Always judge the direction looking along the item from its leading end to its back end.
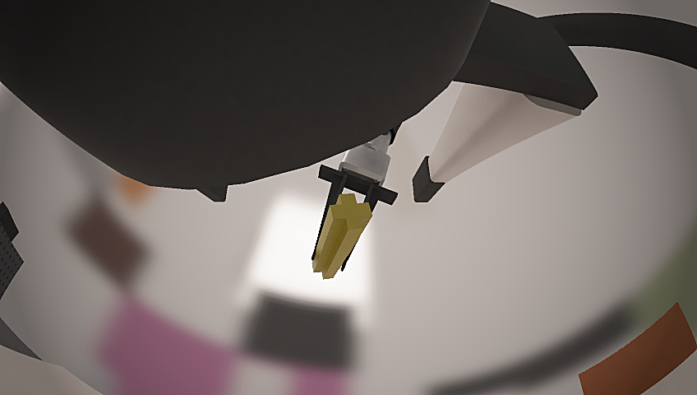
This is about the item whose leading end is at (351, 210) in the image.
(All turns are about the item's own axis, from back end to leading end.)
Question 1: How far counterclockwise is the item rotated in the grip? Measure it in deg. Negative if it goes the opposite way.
+31

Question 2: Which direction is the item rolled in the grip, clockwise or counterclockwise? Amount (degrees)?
Counterclockwise, 31°

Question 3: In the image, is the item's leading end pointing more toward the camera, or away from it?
Toward
